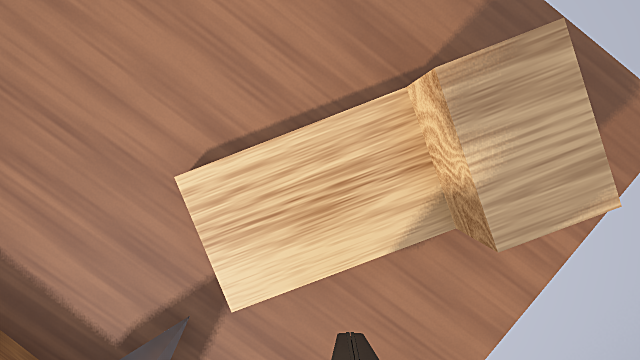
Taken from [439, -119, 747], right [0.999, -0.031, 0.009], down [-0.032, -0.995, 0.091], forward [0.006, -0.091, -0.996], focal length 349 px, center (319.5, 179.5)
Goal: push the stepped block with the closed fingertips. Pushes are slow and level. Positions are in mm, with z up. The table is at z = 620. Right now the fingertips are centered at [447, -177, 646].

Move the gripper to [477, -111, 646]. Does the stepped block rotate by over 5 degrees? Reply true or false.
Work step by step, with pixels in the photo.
The push goes from [349, 338] to [448, 114].
In the photo, it goes mostly up.
The center of mass is at [417, 166]. Projected to the push's height, it's at [429, 168].
The push's line passes through the center of mass.
Pushing up, through the center of mass, slides it with almost no turn.
Answer: false
